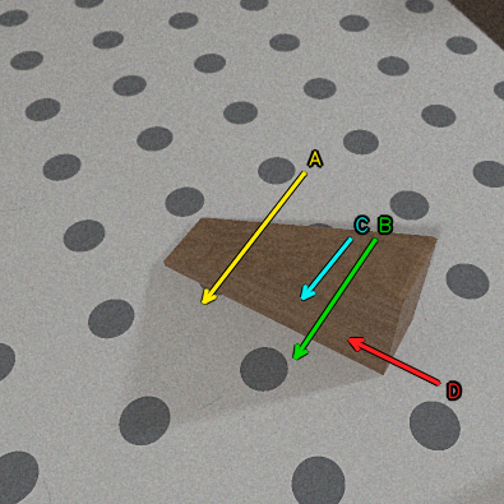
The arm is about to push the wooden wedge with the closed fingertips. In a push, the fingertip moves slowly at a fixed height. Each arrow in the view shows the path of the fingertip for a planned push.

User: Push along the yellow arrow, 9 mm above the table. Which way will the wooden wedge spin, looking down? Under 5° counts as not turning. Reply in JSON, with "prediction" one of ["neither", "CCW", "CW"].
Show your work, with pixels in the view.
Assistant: The push goes from (304, 173) to (204, 301).
In the view, it goes mostly down.
The center of mass is at (317, 282). Projected to the push's height, it's at (317, 293).
The push's line passes left of the center of mass.
Pushing down, left of the center of mass, turns it counterclockwise.
Answer: {"prediction": "CCW"}
